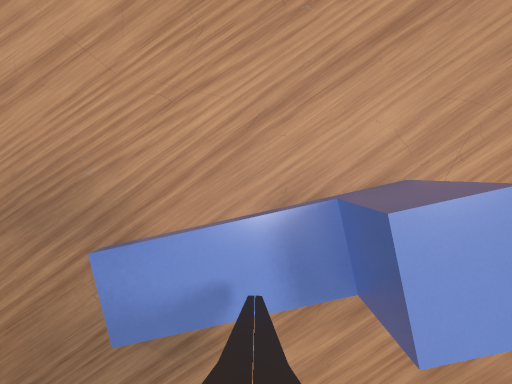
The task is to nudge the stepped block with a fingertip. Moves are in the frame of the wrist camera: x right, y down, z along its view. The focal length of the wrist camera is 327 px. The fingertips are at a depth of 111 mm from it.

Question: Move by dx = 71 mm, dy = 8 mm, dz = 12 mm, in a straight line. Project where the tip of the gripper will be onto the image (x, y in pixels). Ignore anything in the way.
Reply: (443, 316)

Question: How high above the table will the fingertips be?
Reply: 21 mm

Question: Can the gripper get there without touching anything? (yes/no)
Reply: no

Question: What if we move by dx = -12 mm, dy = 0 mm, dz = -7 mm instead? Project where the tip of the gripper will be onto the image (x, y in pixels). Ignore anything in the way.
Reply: (215, 314)

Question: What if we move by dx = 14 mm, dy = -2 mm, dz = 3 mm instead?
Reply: (293, 296)

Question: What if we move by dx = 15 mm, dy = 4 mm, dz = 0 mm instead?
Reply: (299, 319)

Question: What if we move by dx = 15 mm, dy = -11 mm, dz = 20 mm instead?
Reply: (292, 261)

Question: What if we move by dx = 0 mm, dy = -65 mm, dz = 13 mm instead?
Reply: (254, 121)
